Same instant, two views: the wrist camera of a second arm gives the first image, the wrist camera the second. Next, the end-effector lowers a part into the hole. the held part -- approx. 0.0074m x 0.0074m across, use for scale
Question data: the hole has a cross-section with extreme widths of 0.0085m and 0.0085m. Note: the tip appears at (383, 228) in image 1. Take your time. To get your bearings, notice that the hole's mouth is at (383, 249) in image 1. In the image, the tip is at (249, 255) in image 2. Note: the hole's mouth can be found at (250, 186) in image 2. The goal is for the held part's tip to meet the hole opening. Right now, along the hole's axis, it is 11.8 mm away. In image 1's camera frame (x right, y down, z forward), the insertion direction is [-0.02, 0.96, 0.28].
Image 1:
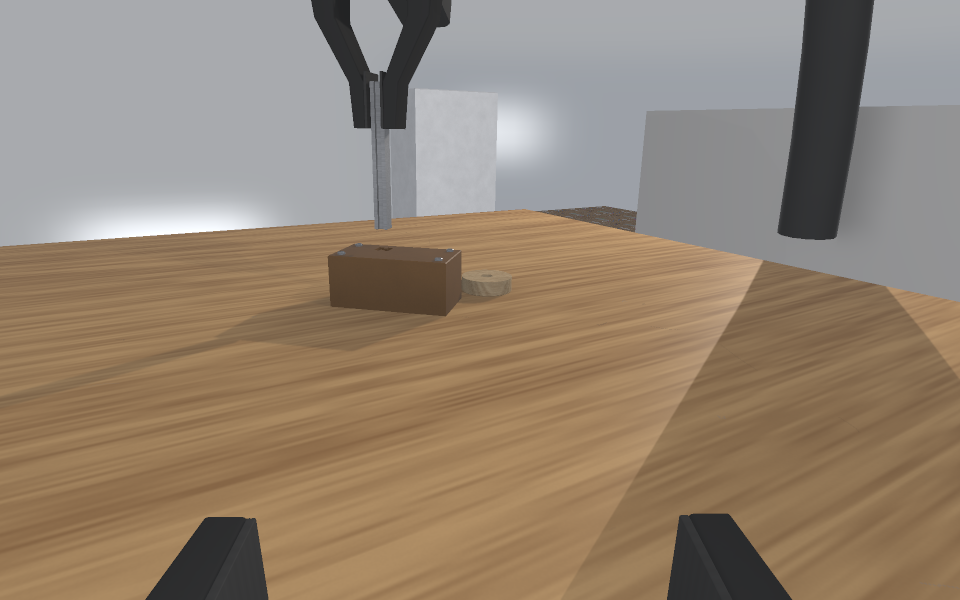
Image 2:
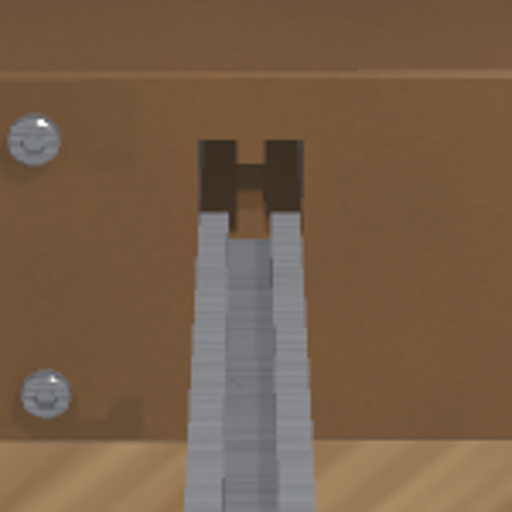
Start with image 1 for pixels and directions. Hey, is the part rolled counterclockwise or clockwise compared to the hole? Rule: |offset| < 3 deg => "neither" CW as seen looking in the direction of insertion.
neither
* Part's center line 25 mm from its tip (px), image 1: (381, 183)
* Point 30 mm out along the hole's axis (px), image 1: (382, 196)
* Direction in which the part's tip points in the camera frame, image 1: [-0.02, 0.96, 0.28]
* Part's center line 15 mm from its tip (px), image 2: (250, 366)
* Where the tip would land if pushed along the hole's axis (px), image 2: (249, 183)
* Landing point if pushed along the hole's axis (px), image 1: (383, 248)
